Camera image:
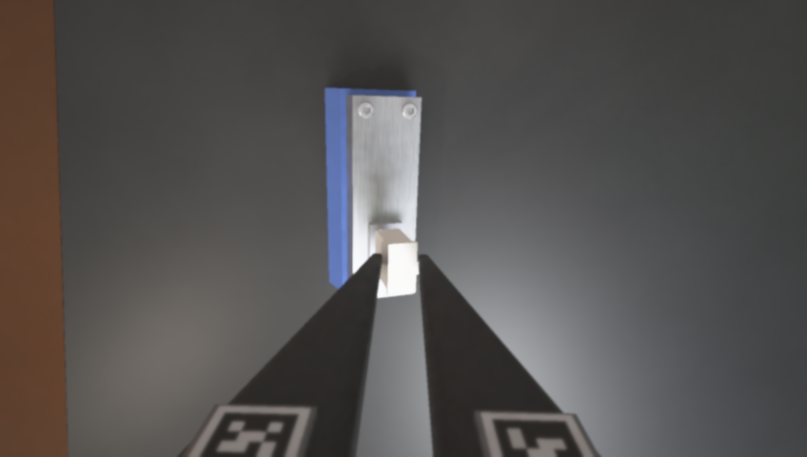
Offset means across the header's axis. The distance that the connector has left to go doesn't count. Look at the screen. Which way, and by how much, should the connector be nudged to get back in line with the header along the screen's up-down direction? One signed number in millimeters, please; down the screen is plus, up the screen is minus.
+4.2 mm

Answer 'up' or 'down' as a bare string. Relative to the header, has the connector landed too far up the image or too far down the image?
up

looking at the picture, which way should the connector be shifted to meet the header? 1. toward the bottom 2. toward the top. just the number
1

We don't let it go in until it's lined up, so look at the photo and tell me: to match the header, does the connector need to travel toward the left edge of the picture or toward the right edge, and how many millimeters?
Toward the right edge, 2.7 mm

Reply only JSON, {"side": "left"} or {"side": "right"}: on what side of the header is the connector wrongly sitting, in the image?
{"side": "left"}

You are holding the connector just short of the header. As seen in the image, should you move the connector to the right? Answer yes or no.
Yes
